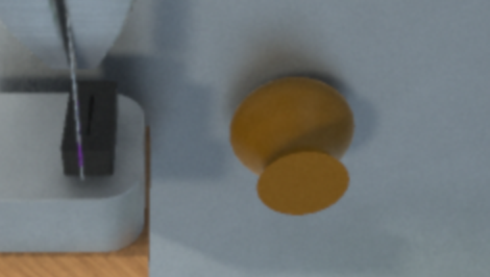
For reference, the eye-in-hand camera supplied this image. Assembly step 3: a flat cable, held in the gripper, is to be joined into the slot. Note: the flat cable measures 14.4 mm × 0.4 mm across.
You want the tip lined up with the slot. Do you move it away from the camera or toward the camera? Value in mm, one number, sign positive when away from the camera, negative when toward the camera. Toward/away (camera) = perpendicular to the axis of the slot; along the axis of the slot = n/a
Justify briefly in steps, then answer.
Tip at [80, 156], slot at [90, 113]
Gap along the axis ≈ 2.0 mm
Pushed straight in, it lands at [81, 162]
Its miss has a component of 47.4 px toward the camera
Scale that way ≈ 2.92 px/mm
Offset = 47.4 / 2.92 = 16.2 mm
Final answer: 16.2
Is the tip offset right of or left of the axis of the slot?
left
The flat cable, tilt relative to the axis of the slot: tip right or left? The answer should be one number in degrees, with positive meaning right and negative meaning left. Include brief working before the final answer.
Tip at [80, 156]
30 mm back along its center line: [70, 45]
If it were straight, that would be at [68, 45]
The difference has a component of 1.8 px right
At about 5.22 px/mm, that's 1.8 / 5.22 = 0.3 mm
Its tail end leans asin(0.3 / 30) = 1° that way, so its tip points left
Final answer: -1
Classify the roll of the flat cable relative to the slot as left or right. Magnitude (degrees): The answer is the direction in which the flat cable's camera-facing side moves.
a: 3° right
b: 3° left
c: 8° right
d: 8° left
c
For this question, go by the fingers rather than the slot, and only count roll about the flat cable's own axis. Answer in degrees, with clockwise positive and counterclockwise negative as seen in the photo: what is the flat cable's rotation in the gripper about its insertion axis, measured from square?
-8°
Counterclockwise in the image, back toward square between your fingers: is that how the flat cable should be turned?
No
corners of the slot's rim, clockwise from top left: [90, 94], [94, 94], [90, 134], [85, 134]
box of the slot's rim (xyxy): [85, 94, 94, 134]
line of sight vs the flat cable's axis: 46°
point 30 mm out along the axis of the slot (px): [80, 7]
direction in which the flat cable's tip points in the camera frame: [-0.01, 0.75, 0.66]
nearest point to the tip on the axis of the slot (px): [89, 107]
